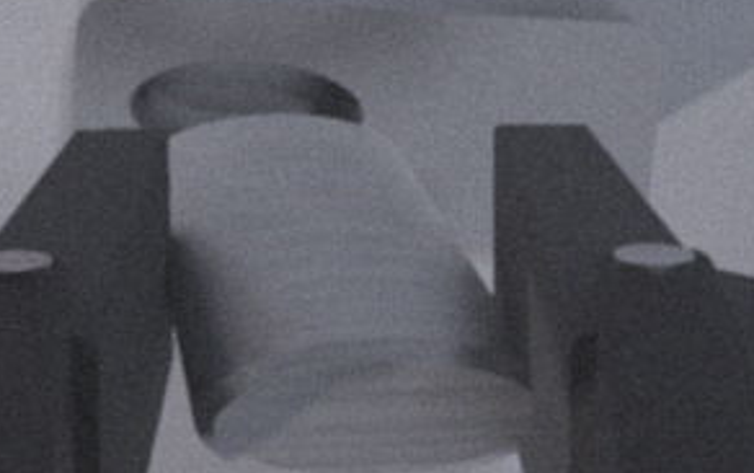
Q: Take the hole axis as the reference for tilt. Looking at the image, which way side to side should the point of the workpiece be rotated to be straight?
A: Right
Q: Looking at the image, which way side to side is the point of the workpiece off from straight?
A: Left
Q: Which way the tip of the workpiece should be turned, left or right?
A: It should be turned to the right.
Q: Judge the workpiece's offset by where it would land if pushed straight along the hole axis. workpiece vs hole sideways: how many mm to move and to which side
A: 1.0 mm, left
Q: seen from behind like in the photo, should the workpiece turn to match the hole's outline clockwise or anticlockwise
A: clockwise
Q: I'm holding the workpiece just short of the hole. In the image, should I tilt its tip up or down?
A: Down
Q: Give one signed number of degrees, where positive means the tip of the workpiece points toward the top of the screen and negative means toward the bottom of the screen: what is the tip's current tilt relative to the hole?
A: 2
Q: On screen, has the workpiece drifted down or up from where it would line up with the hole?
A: Up
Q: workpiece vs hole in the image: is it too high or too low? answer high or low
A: high
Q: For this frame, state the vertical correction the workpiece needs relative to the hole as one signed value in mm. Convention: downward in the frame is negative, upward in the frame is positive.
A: -0.8 mm
